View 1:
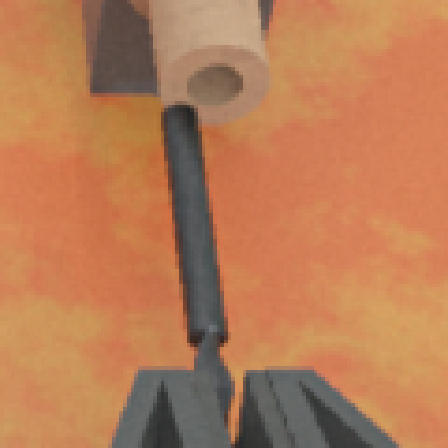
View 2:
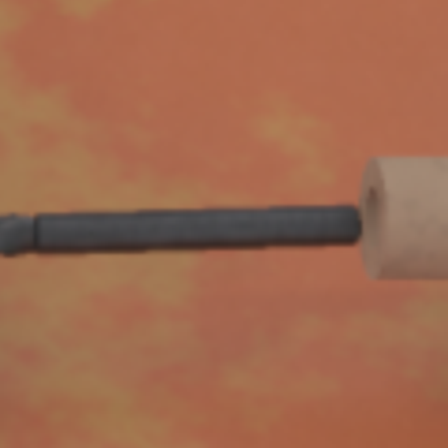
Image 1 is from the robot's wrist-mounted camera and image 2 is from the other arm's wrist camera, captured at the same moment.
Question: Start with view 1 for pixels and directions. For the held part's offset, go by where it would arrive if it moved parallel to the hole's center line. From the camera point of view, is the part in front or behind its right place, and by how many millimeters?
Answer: Behind, 2.4 mm

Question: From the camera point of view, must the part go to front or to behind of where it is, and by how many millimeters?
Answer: To front, 2.4 mm

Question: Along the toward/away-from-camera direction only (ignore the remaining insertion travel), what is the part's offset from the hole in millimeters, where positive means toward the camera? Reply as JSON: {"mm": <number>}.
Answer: {"mm": -2.4}

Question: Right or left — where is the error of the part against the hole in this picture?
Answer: Left

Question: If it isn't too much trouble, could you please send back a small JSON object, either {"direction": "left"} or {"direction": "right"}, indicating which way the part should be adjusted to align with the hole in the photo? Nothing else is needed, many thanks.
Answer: {"direction": "right"}

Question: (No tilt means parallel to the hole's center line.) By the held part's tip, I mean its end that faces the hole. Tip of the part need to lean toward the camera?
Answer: No

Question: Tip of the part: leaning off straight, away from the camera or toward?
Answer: Toward
